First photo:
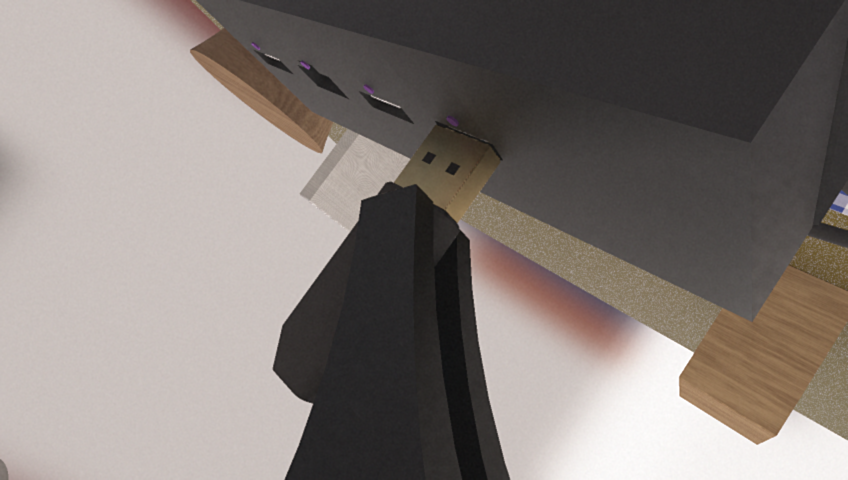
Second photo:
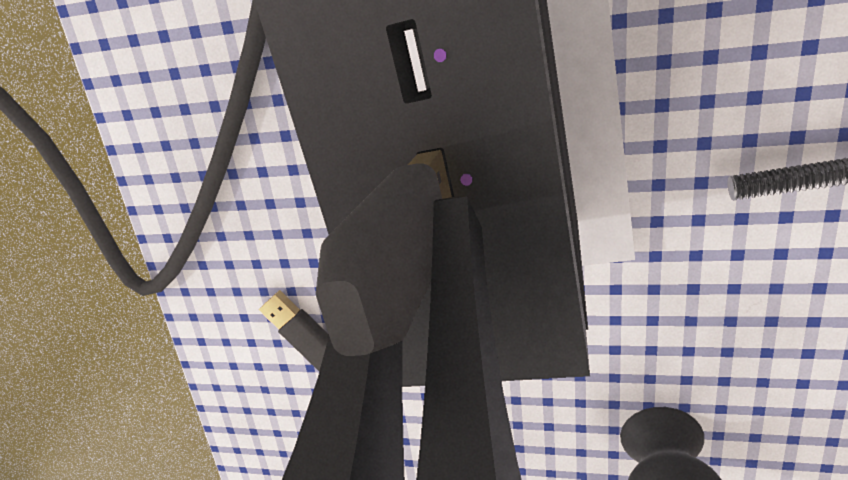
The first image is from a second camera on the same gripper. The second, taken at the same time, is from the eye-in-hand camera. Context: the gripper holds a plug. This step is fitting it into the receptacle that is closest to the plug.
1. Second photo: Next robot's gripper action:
It's lined up and straight, so guide it straight in.
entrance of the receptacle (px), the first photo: (468, 140)
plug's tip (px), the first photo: (468, 141)
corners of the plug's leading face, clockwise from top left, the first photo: (435, 123), (491, 144), (502, 161), (448, 139)
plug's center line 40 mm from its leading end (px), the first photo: (315, 354)
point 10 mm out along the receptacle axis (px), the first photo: (431, 191)
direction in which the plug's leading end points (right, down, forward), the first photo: [0.57, -0.81, 0.09]
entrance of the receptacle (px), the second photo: (437, 184)
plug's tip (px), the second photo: (436, 184)
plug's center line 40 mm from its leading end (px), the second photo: (362, 293)
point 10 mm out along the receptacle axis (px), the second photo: (424, 202)
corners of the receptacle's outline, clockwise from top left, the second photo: (415, 152), (443, 147), (458, 215), (431, 219)
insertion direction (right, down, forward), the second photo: [0.21, -0.39, 0.90]
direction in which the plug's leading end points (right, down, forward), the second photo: [0.21, -0.40, 0.89]
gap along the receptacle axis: 0.2 mm
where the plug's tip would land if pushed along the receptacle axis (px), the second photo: (436, 184)
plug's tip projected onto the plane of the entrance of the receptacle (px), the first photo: (468, 140)
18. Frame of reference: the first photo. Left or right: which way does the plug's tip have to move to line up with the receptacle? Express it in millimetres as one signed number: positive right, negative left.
-0.1
